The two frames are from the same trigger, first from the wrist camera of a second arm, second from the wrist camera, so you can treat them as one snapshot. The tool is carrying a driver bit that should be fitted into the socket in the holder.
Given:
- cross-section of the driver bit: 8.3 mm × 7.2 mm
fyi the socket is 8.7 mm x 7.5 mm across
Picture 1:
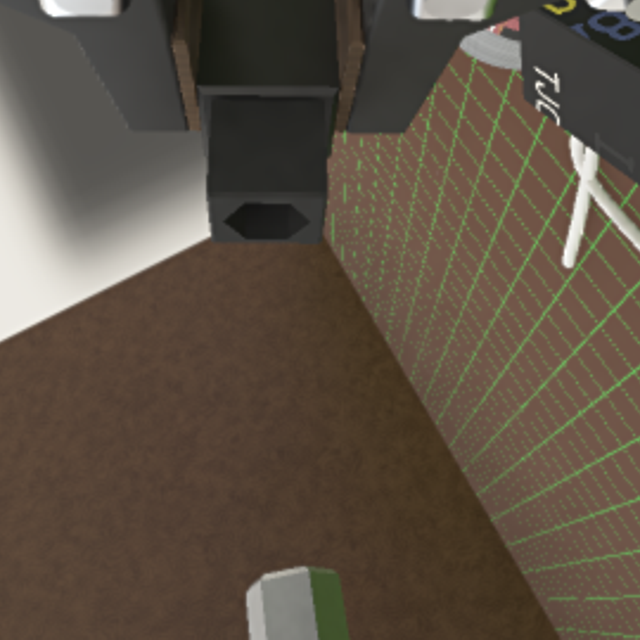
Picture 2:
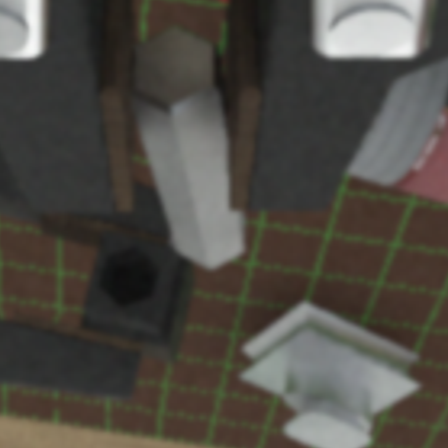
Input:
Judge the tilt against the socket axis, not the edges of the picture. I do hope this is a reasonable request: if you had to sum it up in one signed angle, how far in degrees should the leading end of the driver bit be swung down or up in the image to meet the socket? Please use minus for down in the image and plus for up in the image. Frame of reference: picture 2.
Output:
+9°
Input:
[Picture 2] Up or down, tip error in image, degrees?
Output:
Down 9°
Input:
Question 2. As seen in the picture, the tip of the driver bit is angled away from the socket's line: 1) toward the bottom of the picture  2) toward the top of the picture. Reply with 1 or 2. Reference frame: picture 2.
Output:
1
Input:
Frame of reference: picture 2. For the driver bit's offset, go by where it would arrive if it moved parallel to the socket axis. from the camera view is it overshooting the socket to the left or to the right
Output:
to the right
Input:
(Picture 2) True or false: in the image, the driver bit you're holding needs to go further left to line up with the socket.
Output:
True
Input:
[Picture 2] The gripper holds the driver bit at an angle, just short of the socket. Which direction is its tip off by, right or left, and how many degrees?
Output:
Right, 4 degrees
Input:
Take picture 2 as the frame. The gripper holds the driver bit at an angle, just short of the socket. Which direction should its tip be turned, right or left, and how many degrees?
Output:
Left, 4 degrees
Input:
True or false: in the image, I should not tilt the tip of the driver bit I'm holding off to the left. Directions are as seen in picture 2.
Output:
False
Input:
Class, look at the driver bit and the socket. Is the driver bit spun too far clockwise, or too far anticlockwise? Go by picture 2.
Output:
anticlockwise
